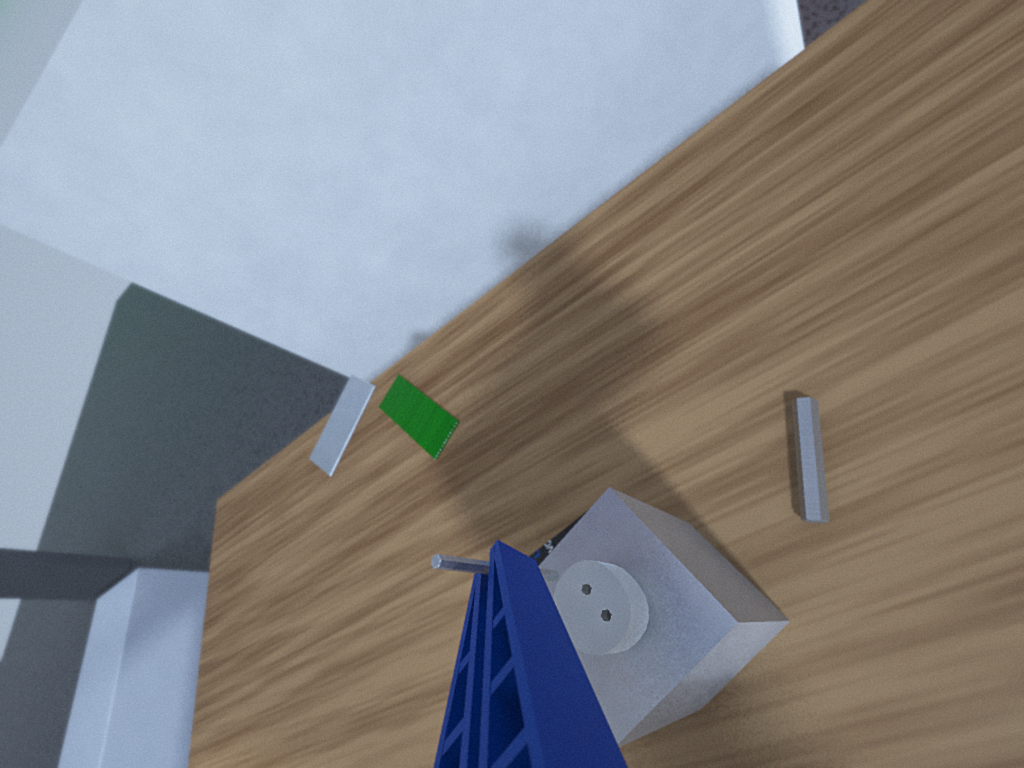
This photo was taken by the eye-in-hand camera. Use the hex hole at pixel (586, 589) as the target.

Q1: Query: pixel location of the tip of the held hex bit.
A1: (555, 576)
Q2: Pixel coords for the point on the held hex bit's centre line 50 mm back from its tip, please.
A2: (438, 561)
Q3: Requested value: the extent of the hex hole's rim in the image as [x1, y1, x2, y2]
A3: [581, 583, 591, 595]
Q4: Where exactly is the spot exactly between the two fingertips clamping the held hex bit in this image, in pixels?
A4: (505, 565)
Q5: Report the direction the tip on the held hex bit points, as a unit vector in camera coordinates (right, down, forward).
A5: [0.58, 0.35, 0.73]
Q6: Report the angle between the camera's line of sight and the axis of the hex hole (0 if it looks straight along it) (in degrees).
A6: 28 degrees
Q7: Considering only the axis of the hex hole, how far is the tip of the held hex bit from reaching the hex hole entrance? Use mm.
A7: 5.6 mm
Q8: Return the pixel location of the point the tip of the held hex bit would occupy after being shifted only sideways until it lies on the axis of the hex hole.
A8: (577, 588)
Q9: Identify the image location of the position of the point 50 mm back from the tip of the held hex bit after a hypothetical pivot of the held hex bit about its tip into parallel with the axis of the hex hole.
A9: (438, 561)
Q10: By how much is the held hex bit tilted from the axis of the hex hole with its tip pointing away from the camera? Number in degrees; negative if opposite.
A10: 0
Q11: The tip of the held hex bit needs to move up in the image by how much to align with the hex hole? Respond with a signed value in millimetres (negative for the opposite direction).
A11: -2.7
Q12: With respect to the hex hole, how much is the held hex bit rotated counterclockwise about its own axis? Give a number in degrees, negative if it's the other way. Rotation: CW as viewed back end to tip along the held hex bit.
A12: 0
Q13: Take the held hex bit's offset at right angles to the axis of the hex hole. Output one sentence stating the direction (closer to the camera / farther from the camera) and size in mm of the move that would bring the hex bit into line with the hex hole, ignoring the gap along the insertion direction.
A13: Move it 7.5 mm closer to the camera.
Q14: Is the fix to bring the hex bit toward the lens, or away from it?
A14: Toward the lens, 7.5 mm.
